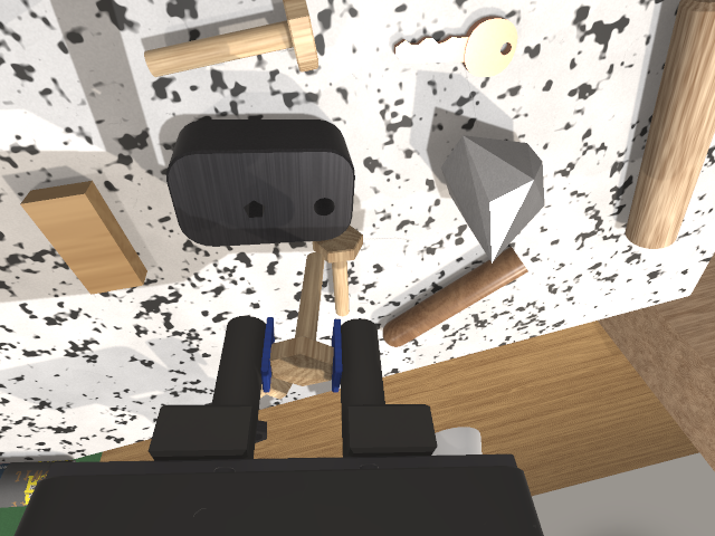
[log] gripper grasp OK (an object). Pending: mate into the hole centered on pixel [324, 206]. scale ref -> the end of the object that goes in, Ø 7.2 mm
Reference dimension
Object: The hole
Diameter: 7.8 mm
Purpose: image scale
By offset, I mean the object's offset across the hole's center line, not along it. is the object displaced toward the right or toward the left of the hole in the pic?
toward the left

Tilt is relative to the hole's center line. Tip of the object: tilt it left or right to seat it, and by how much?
Left by 11.5°

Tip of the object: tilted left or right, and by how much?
Right by 11.5°

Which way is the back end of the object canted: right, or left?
It's canted left.

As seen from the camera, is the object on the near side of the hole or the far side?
far

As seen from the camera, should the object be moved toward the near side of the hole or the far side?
near

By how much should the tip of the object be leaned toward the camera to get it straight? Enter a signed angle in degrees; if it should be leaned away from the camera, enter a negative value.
-4.2°
